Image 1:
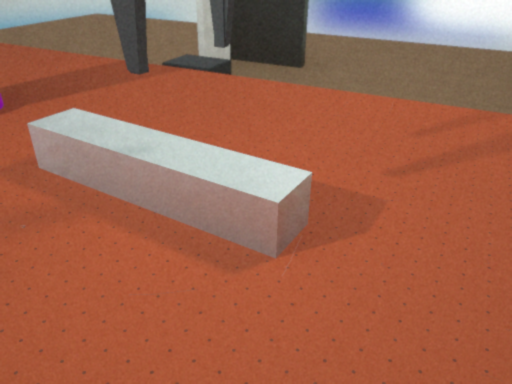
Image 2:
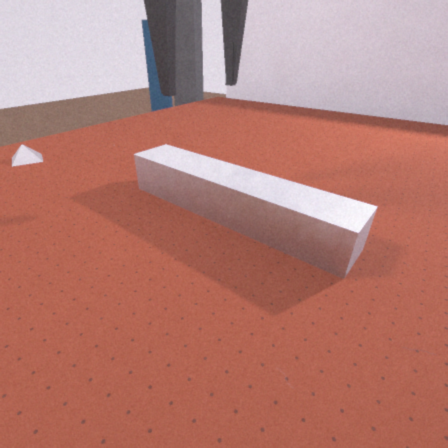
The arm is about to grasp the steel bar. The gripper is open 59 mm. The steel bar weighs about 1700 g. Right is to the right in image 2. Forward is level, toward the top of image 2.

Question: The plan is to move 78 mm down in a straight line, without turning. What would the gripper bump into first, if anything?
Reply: Nothing
